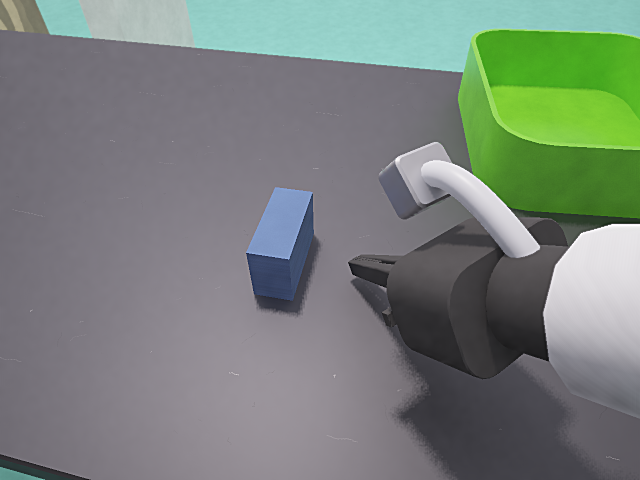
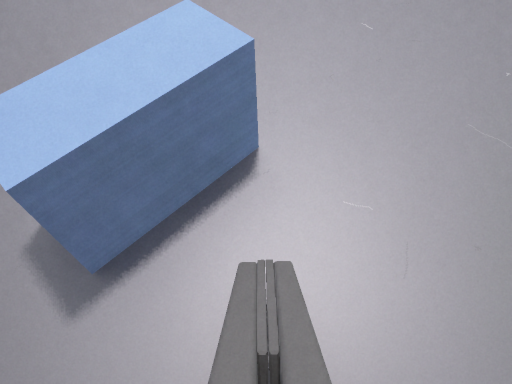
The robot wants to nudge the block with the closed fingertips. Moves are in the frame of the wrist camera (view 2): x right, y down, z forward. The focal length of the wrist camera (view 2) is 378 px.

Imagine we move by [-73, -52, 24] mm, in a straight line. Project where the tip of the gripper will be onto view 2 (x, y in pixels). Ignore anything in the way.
[52, 110]

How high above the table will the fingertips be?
25 mm

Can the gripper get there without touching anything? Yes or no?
No
